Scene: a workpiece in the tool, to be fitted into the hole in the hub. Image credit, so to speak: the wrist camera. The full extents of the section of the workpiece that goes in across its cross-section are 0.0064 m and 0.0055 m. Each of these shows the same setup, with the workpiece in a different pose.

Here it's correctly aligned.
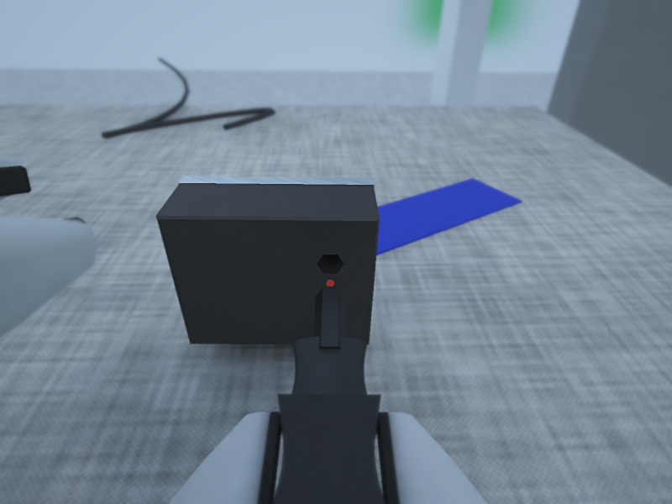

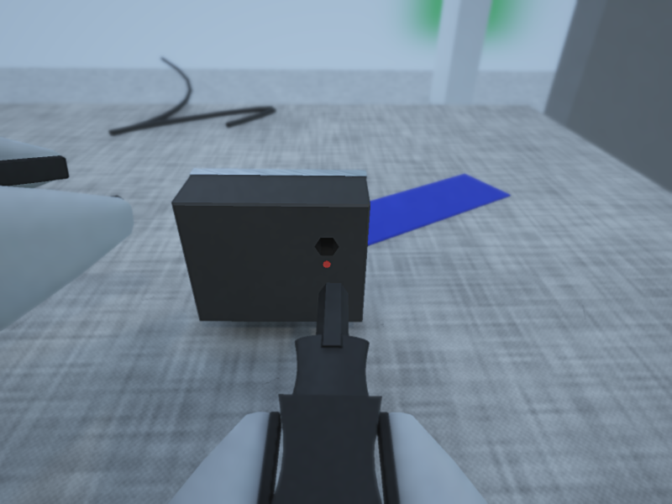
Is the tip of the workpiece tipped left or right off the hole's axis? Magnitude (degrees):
1° right
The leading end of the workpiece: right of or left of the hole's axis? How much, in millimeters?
1.7 mm right
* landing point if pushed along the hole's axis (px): [333, 234]

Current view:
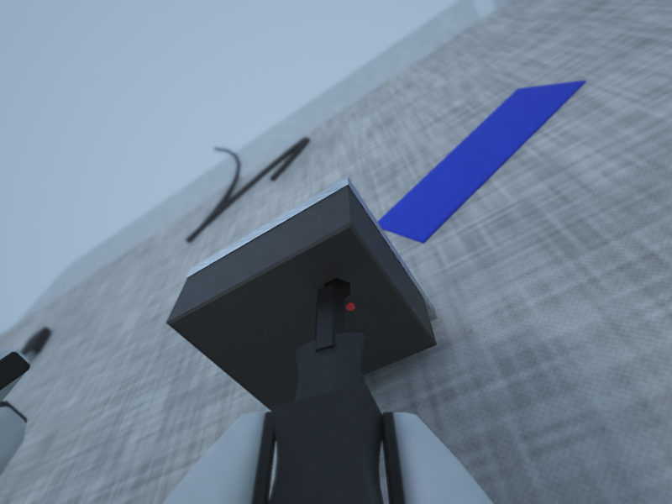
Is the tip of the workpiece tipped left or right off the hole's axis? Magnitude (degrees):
0°
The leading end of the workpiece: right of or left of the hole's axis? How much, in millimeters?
1.6 mm left
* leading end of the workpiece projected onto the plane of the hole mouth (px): [330, 293]

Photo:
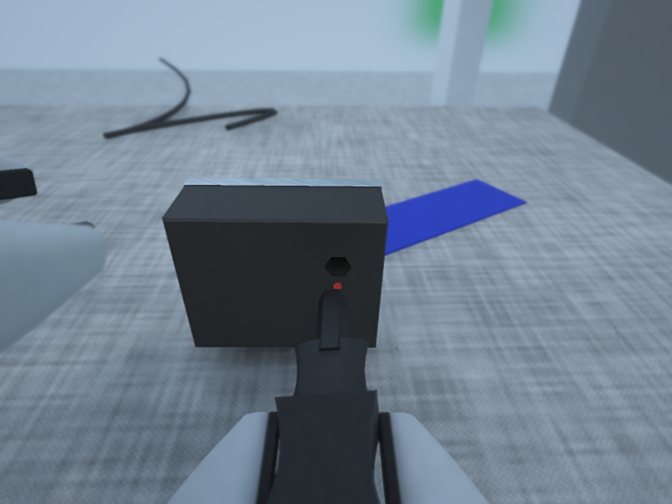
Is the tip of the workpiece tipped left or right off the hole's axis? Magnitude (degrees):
1° right
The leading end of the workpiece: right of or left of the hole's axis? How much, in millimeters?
1.2 mm left
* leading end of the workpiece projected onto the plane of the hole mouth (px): [332, 270]

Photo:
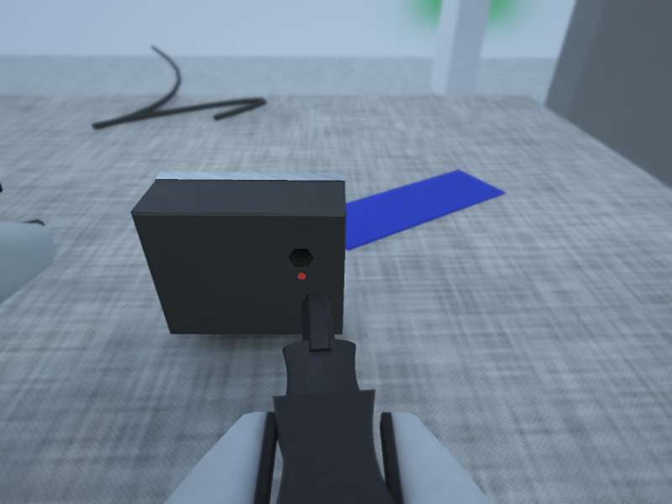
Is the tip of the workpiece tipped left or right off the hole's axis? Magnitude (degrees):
4° left
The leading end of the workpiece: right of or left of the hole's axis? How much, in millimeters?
4.2 mm right
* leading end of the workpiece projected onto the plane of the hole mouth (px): [317, 258]

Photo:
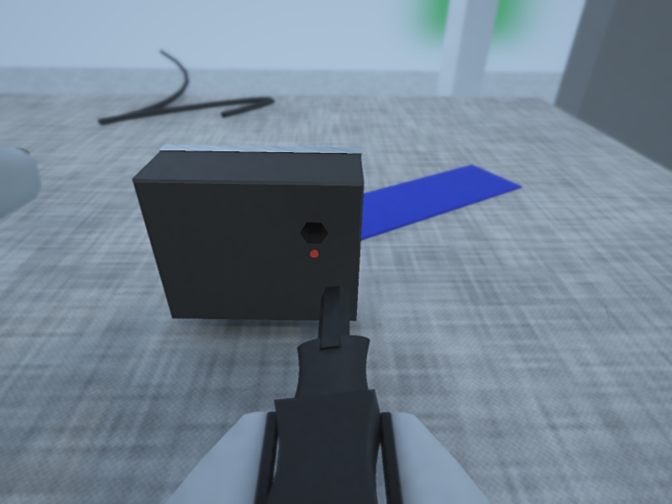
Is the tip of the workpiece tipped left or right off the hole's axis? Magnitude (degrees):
1° right
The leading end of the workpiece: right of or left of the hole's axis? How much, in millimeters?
5.5 mm right
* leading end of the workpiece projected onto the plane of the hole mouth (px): [335, 261]

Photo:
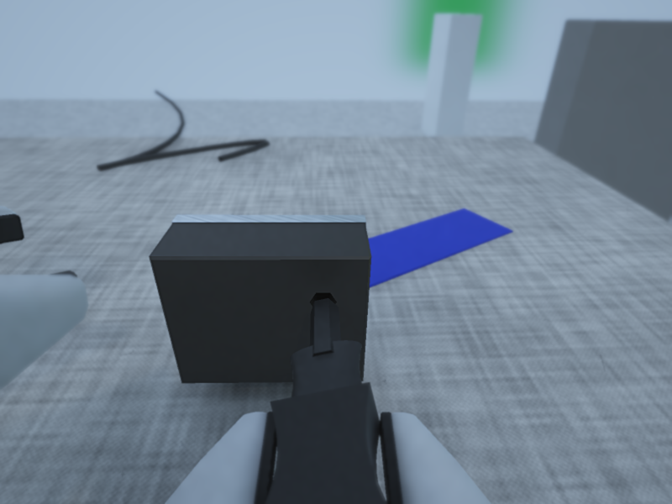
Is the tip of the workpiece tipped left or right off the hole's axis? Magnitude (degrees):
1° left
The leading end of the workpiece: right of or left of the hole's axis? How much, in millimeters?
0.3 mm right
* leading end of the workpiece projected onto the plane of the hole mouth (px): [324, 290]

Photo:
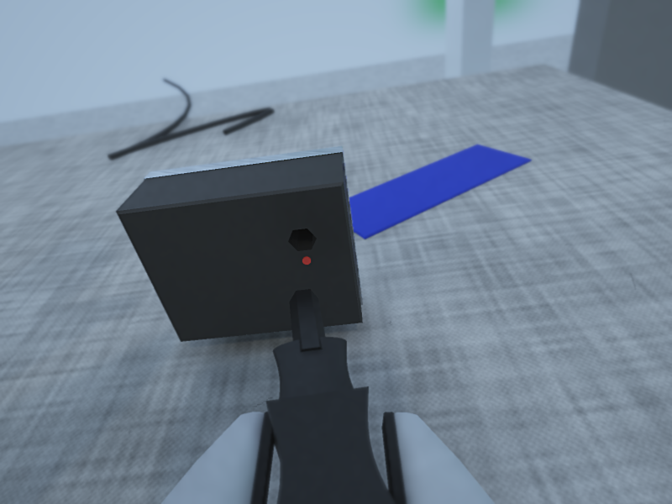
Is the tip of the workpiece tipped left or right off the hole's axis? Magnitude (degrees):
8° left
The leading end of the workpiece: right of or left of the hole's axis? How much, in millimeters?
1.6 mm right
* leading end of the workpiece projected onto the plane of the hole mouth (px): [306, 269]
